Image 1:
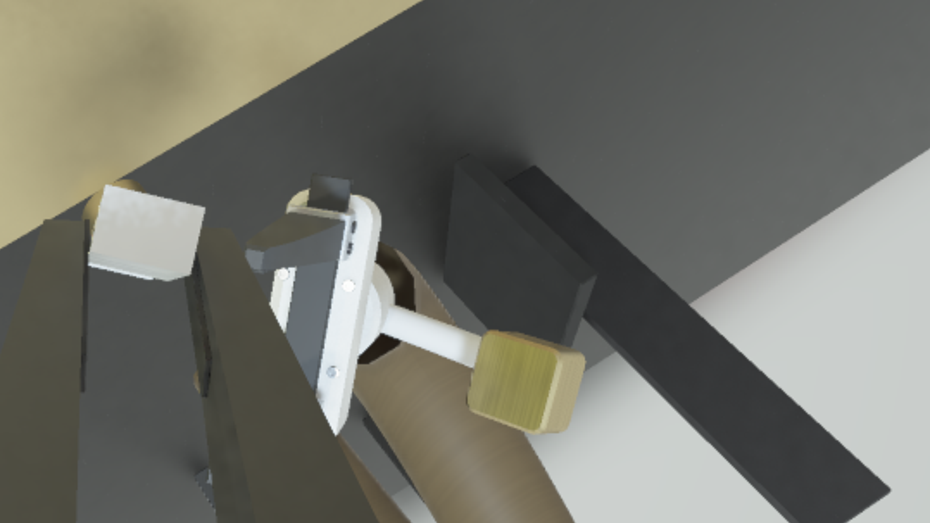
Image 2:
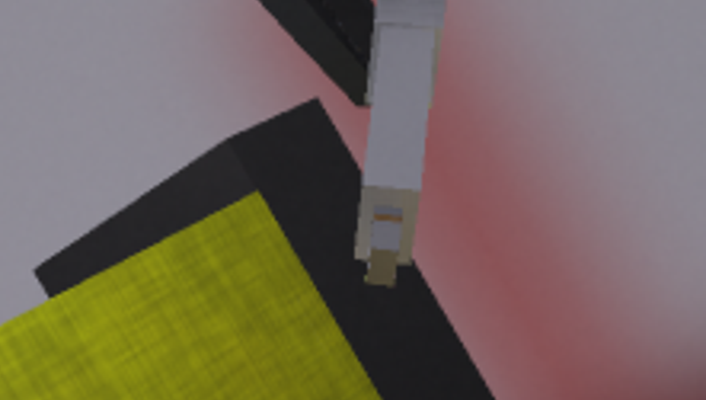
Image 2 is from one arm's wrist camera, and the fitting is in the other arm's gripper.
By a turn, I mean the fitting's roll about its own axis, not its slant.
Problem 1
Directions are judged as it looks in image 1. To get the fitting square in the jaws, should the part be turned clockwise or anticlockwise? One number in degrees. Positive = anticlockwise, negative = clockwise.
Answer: 10

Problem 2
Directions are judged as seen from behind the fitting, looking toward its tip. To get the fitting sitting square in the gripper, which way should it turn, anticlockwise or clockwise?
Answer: anticlockwise

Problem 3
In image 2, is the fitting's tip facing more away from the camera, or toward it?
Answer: toward

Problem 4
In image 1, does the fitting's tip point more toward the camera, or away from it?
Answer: away
